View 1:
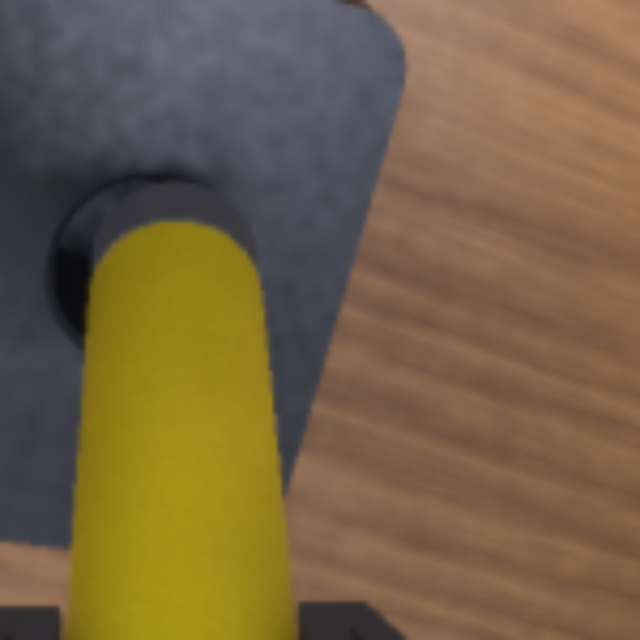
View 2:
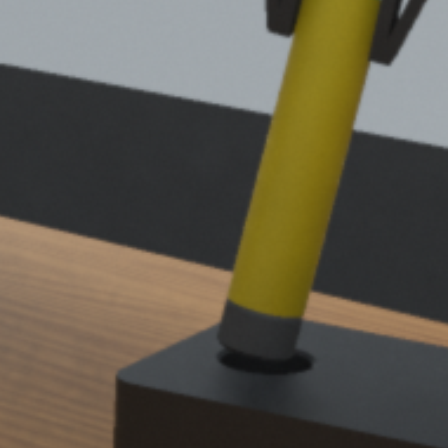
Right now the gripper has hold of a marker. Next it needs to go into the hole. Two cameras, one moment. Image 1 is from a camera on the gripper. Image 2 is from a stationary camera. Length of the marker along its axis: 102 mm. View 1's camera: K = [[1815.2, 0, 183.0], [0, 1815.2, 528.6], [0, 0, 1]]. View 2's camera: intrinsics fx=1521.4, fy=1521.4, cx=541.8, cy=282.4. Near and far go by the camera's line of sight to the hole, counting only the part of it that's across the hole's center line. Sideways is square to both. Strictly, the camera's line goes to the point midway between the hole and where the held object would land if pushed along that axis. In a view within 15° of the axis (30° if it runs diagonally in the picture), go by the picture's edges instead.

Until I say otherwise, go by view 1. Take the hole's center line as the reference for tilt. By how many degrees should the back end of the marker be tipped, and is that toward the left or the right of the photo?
10.6°, toward the right.
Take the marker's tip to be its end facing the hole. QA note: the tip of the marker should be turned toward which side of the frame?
Left
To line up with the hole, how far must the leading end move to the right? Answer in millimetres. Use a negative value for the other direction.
-3.2
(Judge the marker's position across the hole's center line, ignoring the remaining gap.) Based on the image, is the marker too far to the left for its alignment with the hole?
No
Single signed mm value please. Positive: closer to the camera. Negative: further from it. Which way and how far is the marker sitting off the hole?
1.9
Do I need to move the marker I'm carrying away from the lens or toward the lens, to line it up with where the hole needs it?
I need to move it away from the lens.
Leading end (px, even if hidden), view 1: (174, 254)
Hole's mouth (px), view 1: (149, 274)
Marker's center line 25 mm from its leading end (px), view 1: (176, 375)
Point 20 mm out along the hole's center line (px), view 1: (182, 350)
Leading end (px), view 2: (254, 349)
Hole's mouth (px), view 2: (266, 358)
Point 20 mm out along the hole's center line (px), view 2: (273, 270)
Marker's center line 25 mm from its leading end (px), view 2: (282, 239)
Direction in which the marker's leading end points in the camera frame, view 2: [-0.27, 0.95, 0.15]
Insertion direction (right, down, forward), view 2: [-0.11, 0.97, 0.24]
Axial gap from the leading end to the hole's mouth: 2.7 mm
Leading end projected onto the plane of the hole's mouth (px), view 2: (253, 361)
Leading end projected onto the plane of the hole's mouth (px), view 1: (170, 245)
